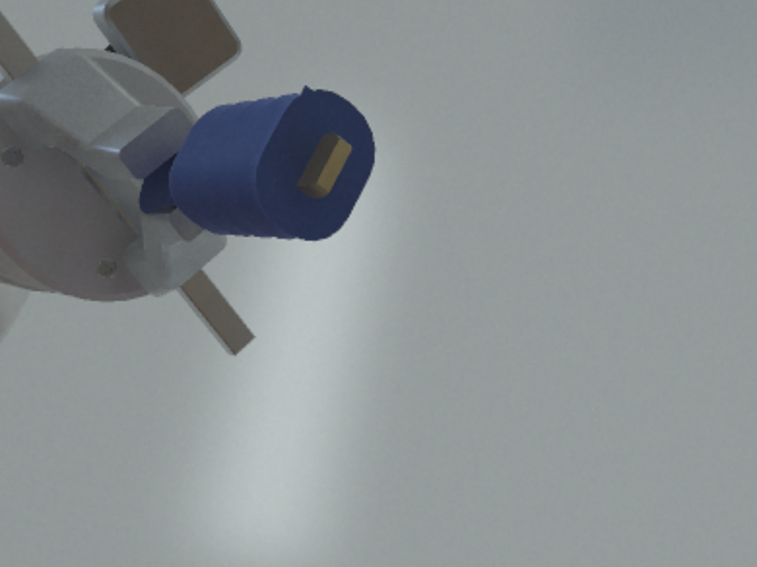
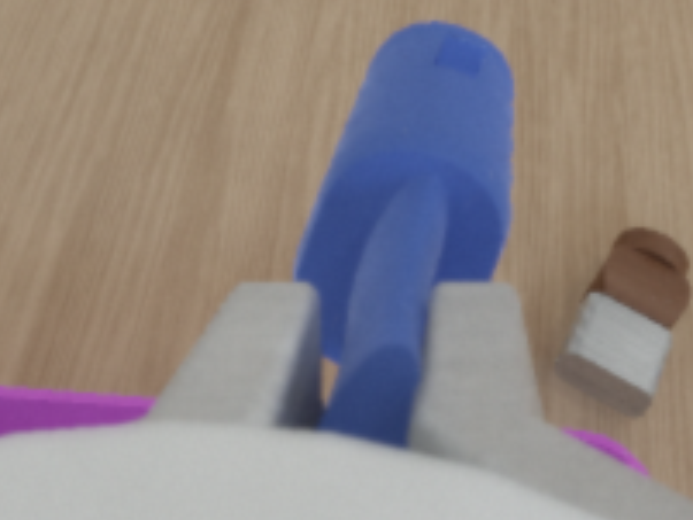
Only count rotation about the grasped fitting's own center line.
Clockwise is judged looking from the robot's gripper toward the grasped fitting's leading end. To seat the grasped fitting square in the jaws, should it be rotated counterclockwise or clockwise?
counterclockwise

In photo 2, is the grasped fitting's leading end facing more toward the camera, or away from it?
away

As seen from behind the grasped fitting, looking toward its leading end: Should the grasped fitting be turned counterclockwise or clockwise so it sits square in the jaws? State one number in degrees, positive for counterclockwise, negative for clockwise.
21
